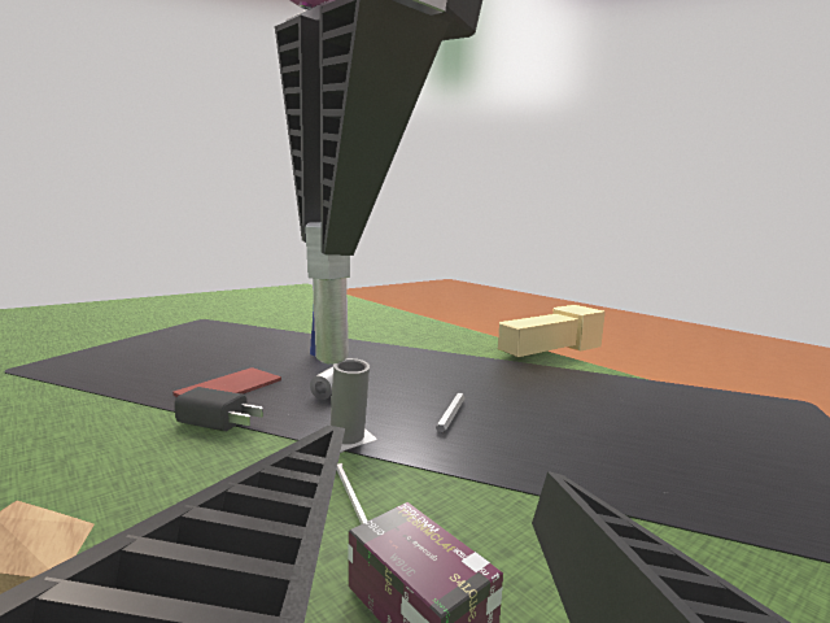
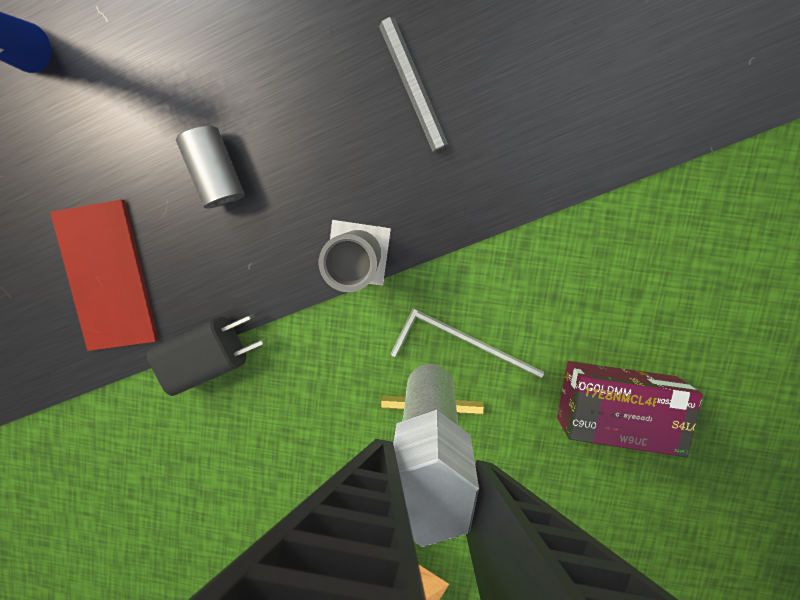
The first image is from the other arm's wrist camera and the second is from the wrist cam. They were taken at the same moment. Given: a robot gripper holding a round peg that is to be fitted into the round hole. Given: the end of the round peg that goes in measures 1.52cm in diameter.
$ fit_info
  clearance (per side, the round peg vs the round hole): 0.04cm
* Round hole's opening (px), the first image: (351, 365)
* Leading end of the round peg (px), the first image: (332, 359)
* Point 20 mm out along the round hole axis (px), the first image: (353, 333)
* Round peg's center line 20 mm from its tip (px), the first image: (331, 318)
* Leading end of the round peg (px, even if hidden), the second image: (430, 383)
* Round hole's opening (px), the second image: (347, 263)
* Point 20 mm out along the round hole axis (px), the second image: (341, 269)
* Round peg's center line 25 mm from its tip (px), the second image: (430, 418)
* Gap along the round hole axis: 23.3 mm
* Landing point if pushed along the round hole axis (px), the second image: (426, 362)
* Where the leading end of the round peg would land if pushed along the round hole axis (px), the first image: (330, 403)
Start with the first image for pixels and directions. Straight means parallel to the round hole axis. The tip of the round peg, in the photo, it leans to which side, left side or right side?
right
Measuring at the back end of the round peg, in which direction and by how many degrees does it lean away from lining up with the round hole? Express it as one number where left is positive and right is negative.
+5°
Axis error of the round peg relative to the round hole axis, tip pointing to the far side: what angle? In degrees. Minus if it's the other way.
-1
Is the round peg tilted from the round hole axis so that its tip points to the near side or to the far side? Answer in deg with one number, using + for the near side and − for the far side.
+1
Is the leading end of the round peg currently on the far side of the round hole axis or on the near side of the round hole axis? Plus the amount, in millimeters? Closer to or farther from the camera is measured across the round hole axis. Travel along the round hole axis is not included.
46.1 mm to the near side
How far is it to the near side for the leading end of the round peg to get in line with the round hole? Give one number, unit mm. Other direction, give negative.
-46.1
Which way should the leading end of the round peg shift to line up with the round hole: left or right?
Right
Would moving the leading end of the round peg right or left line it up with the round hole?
Right
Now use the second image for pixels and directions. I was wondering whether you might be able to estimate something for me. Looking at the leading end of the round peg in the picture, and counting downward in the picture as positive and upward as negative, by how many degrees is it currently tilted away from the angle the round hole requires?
-3°
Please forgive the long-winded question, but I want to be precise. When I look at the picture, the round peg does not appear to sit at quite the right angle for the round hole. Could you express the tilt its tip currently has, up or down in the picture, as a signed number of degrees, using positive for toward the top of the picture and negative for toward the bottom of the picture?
+3°
